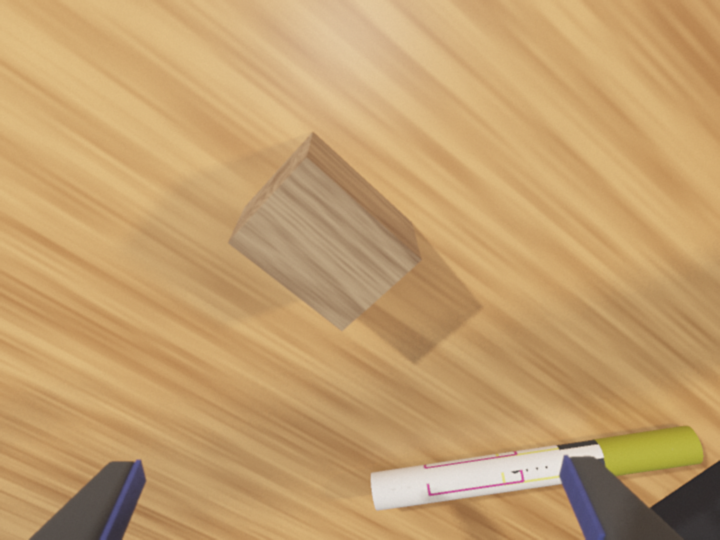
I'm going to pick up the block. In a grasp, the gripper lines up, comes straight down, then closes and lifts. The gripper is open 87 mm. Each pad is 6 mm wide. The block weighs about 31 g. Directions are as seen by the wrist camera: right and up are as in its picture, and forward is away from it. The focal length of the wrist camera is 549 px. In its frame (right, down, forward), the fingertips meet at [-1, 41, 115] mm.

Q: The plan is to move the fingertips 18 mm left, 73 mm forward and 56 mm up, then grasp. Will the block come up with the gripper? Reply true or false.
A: true

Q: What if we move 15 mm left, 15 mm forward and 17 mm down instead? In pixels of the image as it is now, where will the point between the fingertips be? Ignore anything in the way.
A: [290, 517]

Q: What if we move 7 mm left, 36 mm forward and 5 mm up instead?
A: [331, 400]
